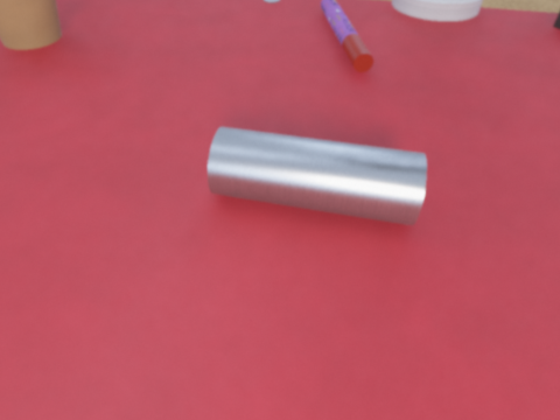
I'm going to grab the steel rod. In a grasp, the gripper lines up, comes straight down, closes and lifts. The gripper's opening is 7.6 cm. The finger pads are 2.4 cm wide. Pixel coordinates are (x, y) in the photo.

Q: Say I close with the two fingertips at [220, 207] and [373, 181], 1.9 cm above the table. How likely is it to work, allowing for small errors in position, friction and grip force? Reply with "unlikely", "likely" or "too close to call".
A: unlikely
